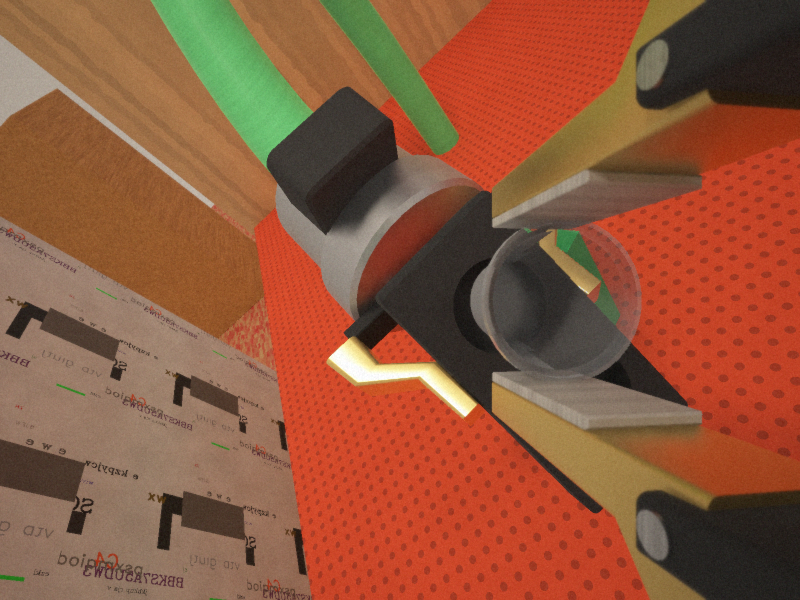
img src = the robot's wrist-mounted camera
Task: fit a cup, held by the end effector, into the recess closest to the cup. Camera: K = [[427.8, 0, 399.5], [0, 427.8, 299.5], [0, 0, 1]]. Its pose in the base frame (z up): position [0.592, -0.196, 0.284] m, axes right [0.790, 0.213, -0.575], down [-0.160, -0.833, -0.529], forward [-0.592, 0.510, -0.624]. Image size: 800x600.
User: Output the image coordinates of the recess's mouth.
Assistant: (500, 305)

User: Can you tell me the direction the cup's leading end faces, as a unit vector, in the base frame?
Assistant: [-0.68, 0.48, -0.55]

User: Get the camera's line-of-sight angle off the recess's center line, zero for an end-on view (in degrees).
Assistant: 21°

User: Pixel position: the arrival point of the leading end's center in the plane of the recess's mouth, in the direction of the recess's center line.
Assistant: (483, 300)

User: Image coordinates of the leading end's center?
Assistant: (510, 300)

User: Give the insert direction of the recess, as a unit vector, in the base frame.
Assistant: [-0.70, 0.48, -0.54]

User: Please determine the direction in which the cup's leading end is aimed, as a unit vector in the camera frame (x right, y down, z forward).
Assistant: [-0.12, 0.01, 0.99]

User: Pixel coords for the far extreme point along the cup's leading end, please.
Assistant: (549, 301)

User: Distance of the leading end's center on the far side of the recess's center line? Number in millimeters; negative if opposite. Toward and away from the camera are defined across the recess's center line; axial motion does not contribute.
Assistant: -5.8

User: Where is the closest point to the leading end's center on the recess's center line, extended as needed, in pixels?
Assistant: (530, 306)

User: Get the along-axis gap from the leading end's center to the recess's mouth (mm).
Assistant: 22.2 mm

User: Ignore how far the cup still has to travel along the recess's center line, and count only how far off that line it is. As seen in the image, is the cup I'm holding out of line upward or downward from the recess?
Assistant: upward

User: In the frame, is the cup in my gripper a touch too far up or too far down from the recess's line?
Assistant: up

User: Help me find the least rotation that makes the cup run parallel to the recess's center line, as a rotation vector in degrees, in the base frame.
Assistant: [0, 1, 0]

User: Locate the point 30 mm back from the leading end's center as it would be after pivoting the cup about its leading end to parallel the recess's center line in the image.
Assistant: (567, 300)

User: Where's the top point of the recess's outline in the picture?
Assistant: (501, 256)
